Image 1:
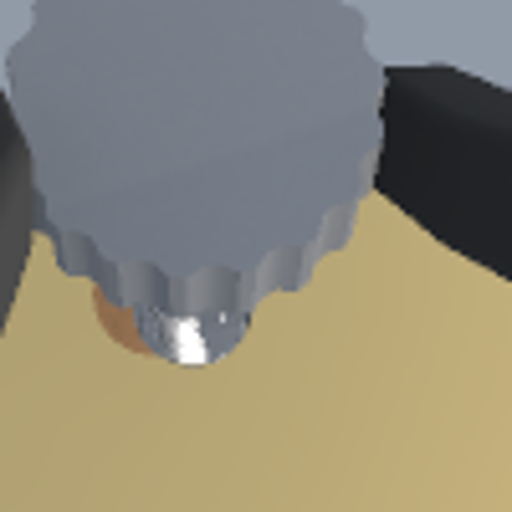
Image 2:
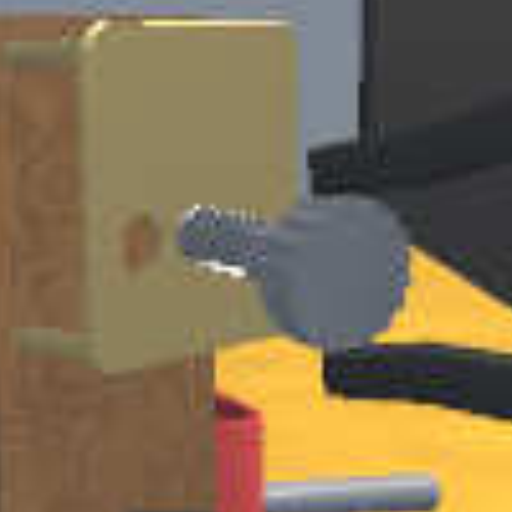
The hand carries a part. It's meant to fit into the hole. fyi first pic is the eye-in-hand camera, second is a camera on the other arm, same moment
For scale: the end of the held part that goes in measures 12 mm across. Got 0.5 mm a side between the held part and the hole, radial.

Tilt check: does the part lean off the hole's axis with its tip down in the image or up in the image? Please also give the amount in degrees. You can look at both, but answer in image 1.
down, 16°

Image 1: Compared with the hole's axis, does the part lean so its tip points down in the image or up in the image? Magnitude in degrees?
down, 16°

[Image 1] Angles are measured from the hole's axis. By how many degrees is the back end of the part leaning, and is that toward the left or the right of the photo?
5°, toward the left.

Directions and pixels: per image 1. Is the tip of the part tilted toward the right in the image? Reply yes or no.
yes

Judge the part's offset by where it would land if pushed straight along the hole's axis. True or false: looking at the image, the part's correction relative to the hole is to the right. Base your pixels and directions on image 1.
False

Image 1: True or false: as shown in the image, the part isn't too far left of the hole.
True

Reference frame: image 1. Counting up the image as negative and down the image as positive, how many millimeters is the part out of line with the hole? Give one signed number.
+3 mm

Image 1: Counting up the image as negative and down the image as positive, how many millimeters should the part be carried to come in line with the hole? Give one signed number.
-3 mm
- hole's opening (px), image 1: [153, 294]
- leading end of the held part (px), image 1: [193, 311]
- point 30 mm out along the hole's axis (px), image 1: [181, 275]
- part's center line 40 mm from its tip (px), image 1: [193, 144]
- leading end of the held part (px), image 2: [198, 233]
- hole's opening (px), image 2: [141, 244]
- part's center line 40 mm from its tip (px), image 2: [320, 268]
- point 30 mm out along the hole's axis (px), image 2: [255, 252]
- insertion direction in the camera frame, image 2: [-0.74, -0.13, 0.66]
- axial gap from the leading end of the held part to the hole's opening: 13 mm
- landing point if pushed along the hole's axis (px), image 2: [149, 230]
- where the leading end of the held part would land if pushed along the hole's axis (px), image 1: [179, 317]
